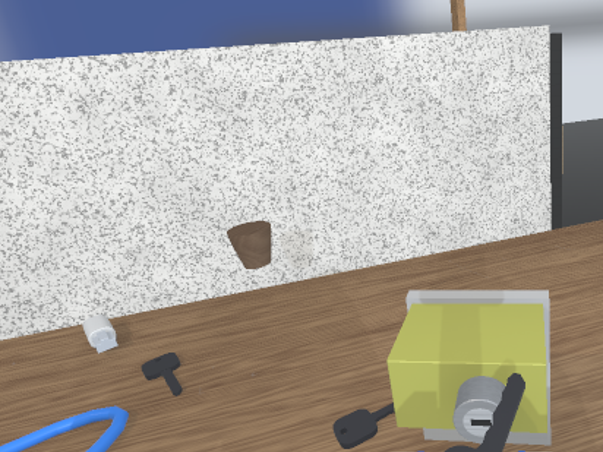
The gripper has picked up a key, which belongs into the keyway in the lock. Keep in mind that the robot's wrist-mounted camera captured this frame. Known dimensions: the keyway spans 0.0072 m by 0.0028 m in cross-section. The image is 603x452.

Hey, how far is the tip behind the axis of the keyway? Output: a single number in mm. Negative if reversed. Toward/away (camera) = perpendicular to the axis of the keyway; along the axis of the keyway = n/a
-27
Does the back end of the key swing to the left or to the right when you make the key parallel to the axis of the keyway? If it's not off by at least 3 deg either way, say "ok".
right
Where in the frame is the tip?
(517, 376)
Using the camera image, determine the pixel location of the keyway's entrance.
(481, 422)
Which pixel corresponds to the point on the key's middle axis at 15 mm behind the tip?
(503, 411)
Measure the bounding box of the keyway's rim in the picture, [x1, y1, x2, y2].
[470, 419, 491, 426]
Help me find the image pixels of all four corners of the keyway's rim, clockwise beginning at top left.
(470, 419), (491, 420), (491, 426), (471, 425)
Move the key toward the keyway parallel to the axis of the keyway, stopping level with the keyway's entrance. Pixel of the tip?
(517, 361)
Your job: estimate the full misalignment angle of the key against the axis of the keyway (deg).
14
